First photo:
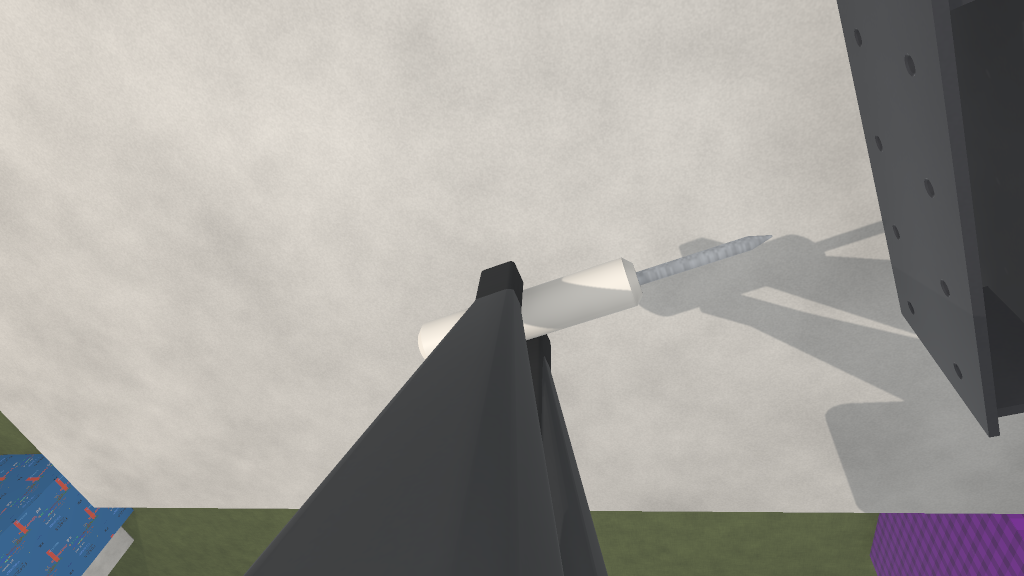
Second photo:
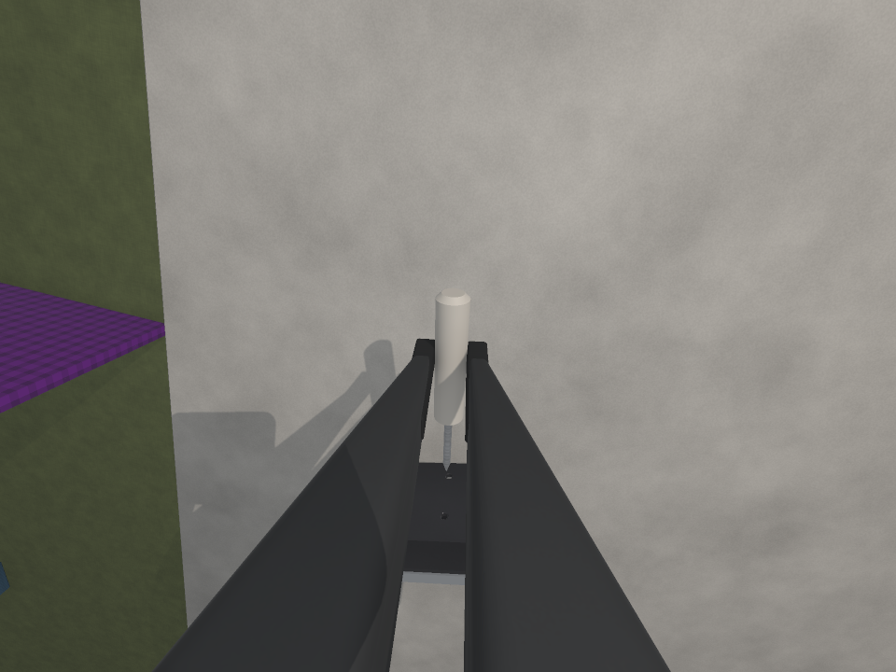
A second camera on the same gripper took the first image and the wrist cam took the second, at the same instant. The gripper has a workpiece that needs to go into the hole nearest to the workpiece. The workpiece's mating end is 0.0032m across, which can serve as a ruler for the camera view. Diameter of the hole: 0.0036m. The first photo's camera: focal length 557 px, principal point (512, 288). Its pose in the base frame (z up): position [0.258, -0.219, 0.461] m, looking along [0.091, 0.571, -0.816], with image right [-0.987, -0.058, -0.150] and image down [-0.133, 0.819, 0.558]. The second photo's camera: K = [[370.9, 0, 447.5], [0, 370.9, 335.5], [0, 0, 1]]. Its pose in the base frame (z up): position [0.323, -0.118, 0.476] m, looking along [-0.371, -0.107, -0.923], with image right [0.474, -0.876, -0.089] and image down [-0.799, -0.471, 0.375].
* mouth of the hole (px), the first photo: (929, 188)
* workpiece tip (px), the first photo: (772, 235)
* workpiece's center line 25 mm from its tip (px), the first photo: (658, 272)
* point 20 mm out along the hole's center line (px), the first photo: (822, 223)
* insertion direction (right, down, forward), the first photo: [0.87, -0.31, -0.37]
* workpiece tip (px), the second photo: (446, 470)
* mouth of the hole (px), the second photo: (444, 515)
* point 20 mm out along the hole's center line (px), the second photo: (441, 483)
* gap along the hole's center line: 30 mm
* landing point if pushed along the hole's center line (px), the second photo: (449, 521)
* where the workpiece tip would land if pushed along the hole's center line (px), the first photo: (934, 182)
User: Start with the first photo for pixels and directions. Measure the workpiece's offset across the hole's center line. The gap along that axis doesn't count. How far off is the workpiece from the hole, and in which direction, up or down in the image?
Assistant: 1 mm up
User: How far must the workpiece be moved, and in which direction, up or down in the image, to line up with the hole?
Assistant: 1 mm down
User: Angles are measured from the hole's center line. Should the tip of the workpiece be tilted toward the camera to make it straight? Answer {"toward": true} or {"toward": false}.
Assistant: {"toward": true}
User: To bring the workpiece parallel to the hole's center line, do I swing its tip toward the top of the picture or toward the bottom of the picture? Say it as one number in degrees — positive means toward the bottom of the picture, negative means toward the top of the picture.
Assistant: -1
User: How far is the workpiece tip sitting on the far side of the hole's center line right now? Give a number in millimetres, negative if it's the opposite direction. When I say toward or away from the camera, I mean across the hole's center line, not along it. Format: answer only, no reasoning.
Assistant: -4
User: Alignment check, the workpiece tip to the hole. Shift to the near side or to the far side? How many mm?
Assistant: 4 mm to the far side
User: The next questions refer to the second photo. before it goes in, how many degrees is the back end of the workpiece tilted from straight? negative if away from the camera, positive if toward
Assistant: +8°
